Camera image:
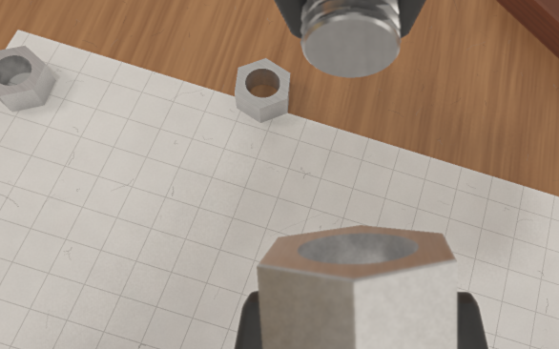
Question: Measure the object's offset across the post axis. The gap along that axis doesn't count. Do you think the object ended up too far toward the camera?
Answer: No
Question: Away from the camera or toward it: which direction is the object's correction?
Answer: Toward the camera.
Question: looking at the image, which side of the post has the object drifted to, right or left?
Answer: right
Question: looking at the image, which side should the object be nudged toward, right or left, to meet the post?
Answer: left
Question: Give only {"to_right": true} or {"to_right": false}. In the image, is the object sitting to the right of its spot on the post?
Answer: {"to_right": true}
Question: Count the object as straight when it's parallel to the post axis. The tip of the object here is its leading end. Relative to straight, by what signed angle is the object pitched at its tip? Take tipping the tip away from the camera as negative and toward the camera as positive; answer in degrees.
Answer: +32°
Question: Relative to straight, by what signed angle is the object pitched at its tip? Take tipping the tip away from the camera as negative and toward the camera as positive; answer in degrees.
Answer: +32°
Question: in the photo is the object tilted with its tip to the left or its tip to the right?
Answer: left
